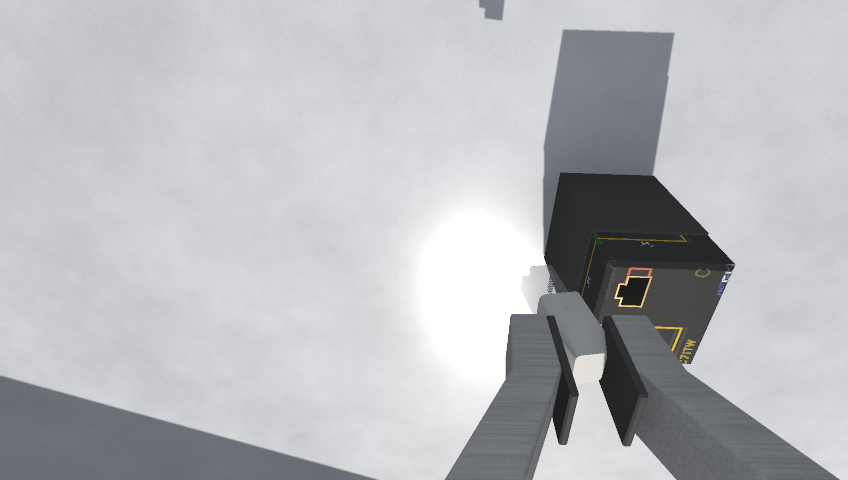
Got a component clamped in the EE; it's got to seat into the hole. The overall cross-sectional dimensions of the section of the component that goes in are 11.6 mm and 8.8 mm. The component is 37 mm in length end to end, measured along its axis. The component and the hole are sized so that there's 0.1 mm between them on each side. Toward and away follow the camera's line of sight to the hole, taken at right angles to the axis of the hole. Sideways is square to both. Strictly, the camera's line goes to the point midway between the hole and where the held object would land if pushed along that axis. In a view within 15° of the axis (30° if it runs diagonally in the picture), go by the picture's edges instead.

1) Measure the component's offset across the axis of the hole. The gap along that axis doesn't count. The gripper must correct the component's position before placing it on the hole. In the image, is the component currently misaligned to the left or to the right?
To the left
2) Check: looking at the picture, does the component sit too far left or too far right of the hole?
Too far left
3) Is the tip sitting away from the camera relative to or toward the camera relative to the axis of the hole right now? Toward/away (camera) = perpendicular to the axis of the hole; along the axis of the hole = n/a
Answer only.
toward
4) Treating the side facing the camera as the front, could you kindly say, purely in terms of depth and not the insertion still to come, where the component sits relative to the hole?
In front of it
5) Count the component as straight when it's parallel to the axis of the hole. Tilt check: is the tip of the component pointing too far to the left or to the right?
left
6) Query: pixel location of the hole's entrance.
(634, 291)
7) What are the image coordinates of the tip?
(538, 280)
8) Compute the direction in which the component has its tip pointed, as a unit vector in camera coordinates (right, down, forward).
[-0.13, -0.51, 0.85]
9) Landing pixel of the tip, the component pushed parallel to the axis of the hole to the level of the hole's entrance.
(532, 263)
